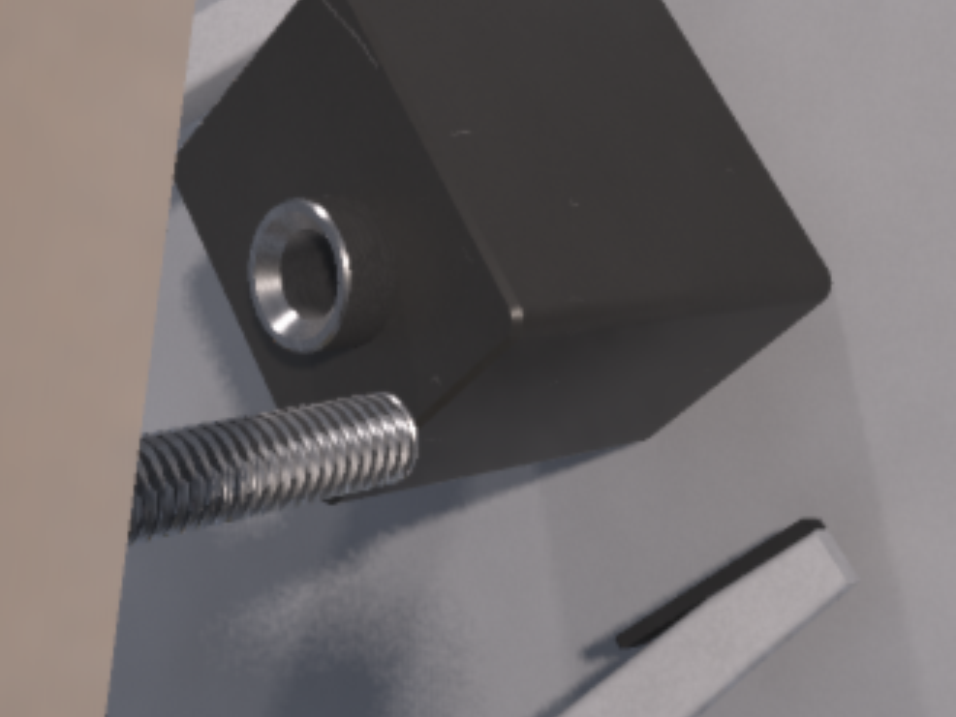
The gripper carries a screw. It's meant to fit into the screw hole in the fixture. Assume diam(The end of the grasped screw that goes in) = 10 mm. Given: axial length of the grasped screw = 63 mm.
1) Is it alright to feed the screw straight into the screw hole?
No. Move the screw 18.4 mm toward the top of the picture and 12.1 mm to the far side. Then push it straight in.
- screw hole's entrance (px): (295, 276)
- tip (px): (387, 437)
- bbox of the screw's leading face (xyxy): [355, 391, 420, 482]
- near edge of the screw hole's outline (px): (325, 270)
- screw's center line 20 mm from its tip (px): (240, 467)
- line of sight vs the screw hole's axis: 50°
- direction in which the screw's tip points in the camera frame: [0.69, -0.05, 0.72]
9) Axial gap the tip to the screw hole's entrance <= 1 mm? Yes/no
yes
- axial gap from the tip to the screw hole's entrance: 0.3 mm
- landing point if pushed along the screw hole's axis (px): (389, 436)
